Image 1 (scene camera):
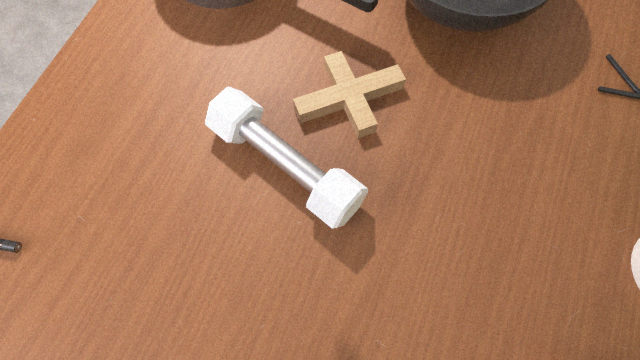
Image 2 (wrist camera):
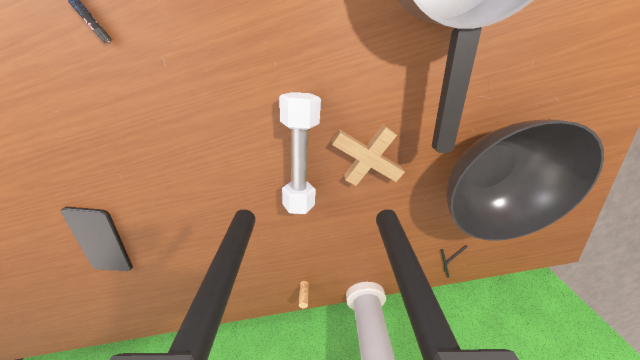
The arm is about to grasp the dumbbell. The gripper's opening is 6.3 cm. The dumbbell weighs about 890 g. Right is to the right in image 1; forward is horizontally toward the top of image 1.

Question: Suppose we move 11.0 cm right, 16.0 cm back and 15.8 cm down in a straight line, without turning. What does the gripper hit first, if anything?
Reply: Nothing
